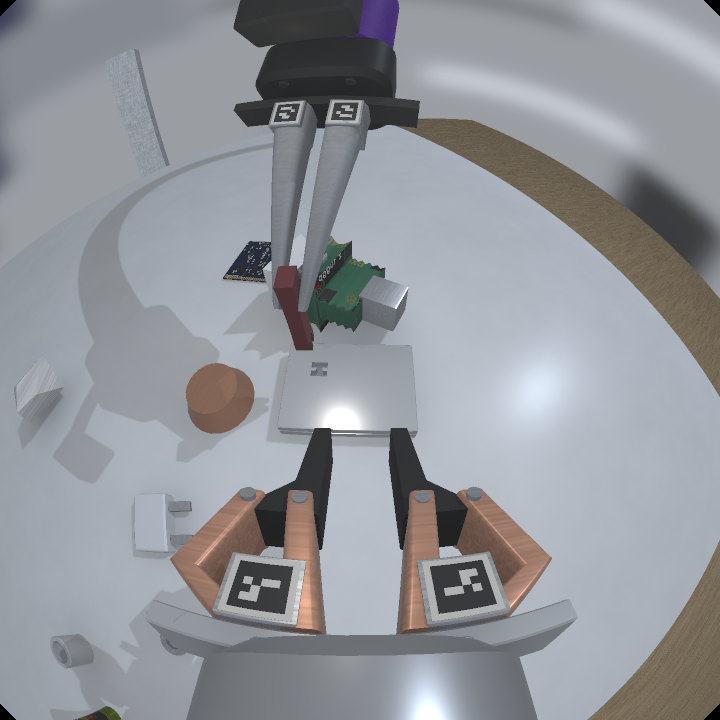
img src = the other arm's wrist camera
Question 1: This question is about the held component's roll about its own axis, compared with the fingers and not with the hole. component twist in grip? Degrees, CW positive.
-9°
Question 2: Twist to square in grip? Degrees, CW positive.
+9°
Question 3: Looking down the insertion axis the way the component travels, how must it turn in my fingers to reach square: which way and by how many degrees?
Clockwise, 9 degrees
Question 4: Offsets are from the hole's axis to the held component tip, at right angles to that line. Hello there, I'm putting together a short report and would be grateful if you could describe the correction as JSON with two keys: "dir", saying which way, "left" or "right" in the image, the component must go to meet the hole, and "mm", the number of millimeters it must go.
{"dir": "right", "mm": 5}
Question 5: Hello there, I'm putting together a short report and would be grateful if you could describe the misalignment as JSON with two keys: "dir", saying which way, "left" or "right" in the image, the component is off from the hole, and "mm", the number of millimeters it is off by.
{"dir": "left", "mm": 5}
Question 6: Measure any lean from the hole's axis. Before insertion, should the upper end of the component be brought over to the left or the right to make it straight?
right
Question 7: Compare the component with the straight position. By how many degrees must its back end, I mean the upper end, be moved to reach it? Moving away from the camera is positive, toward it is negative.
+7°
